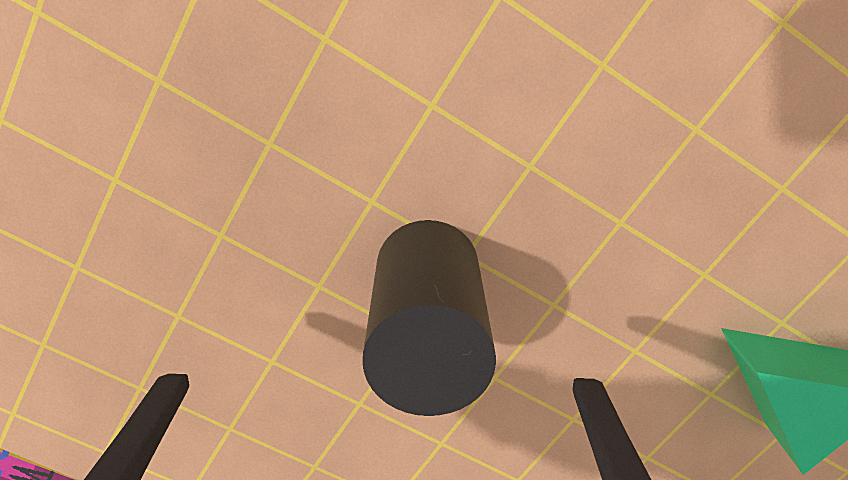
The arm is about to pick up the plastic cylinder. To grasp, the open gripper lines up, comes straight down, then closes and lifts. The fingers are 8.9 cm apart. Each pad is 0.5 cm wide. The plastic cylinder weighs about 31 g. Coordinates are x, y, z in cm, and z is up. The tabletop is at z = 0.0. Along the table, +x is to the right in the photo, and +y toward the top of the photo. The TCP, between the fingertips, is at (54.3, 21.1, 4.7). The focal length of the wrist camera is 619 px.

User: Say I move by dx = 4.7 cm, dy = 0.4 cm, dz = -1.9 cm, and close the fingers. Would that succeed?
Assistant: No

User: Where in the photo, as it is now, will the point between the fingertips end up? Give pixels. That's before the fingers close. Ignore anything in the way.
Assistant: (569, 324)

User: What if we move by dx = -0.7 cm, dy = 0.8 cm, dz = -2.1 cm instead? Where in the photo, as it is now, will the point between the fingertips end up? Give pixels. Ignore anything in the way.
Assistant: (359, 306)

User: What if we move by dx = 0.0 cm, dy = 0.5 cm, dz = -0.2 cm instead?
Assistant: (381, 359)

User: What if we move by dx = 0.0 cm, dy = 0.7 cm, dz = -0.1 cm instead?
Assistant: (381, 355)

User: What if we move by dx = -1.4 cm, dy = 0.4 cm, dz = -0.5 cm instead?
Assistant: (322, 356)

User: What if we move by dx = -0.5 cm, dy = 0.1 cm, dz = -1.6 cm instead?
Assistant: (363, 339)
